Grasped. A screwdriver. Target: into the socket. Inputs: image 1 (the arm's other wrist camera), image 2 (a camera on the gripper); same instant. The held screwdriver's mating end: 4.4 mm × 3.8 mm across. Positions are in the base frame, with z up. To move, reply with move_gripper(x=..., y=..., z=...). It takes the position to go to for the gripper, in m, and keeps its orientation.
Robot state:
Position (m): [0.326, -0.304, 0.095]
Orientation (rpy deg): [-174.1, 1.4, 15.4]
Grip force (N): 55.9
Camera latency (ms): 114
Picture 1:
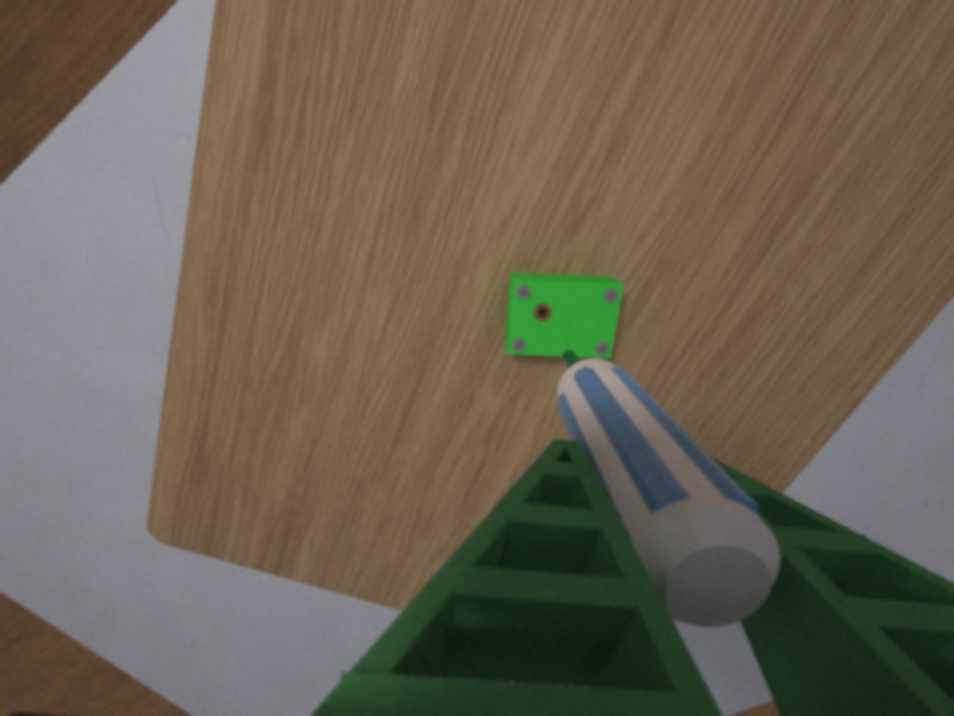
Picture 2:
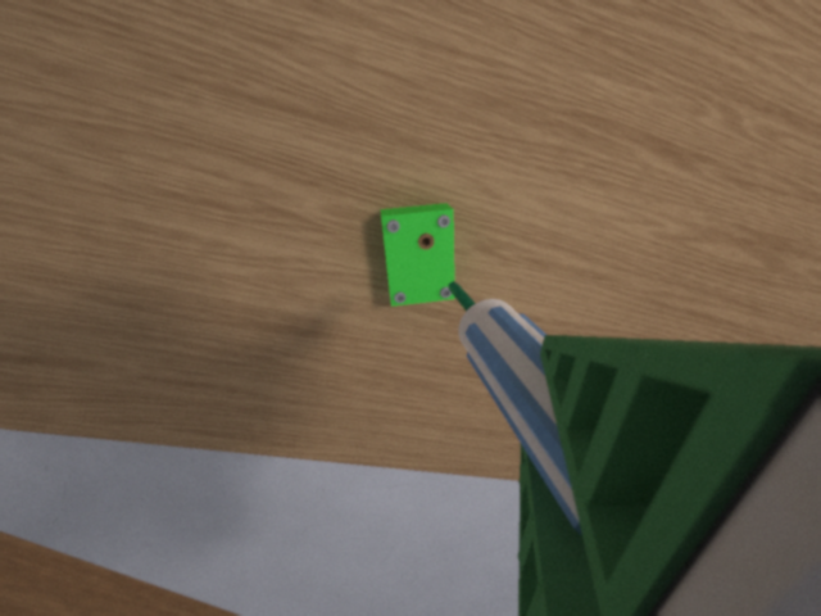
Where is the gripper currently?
[0.326, -0.304, 0.095]
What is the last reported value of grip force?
55.9 N
